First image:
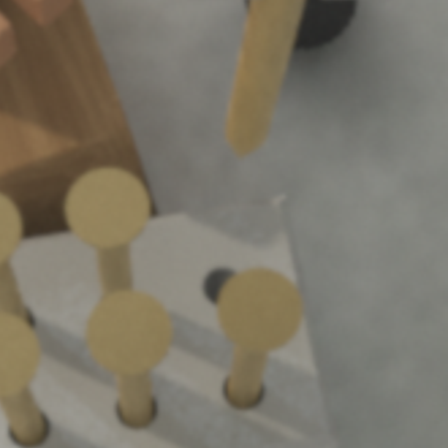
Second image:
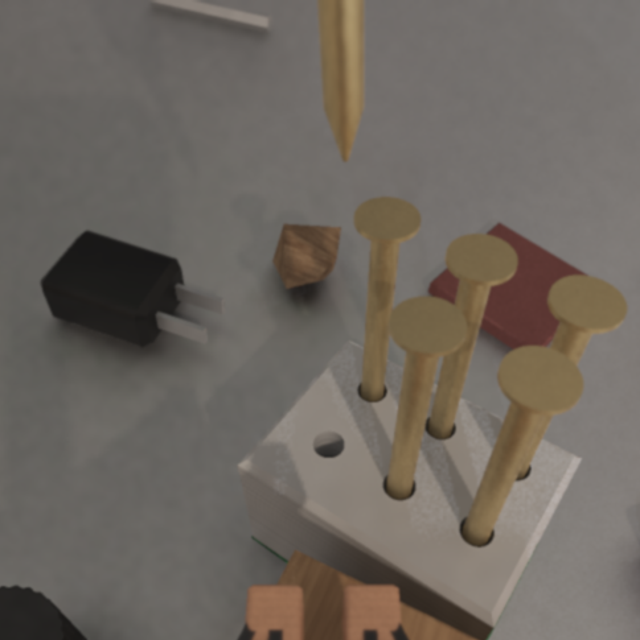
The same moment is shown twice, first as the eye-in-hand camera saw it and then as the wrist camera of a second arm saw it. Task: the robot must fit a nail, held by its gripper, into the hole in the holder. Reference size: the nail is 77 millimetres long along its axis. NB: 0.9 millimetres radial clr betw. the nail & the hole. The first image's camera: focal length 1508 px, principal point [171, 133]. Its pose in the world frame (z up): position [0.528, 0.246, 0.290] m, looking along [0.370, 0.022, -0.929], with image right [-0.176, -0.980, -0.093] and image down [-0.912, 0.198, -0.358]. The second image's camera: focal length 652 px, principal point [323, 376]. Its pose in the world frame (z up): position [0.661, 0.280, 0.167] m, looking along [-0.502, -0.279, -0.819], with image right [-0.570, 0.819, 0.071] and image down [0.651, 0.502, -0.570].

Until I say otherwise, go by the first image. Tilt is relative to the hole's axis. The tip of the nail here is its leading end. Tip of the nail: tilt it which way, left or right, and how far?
3° to the right
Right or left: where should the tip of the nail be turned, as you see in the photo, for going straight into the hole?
right
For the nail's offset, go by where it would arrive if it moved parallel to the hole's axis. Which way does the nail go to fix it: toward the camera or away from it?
Away from the camera, 3 mm.
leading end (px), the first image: [240, 155]
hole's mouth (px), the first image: [223, 286]
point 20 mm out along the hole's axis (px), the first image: [227, 251]
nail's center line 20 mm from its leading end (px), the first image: [255, 90]
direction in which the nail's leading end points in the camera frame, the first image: [-0.05, 0.39, 0.92]
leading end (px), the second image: [345, 160]
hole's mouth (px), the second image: [328, 444]
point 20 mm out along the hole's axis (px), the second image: [328, 390]
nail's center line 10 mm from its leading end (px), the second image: [343, 90]
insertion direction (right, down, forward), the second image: [0.01, 0.62, 0.79]
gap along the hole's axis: 70 mm
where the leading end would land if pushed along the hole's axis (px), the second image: [339, 436]
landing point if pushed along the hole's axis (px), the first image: [222, 304]
